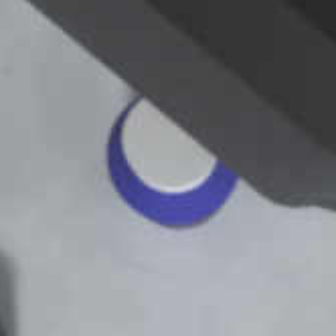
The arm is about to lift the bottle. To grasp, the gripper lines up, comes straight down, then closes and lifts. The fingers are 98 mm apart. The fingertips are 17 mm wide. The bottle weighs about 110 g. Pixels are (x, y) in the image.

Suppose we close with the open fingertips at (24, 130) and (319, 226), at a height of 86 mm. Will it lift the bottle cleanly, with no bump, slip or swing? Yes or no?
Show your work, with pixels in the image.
Way in: clear.
The fingers overlap it by 21 mm from their tips.
Width at the pads: 30 mm
Once gripped, the pads press on it about 30° from head-on.
Weight: about 110 g
Center of mass: (176, 165), 8 mm horizontally from the middle of where it's gripped
The pads can hold that.
Answer: Yes
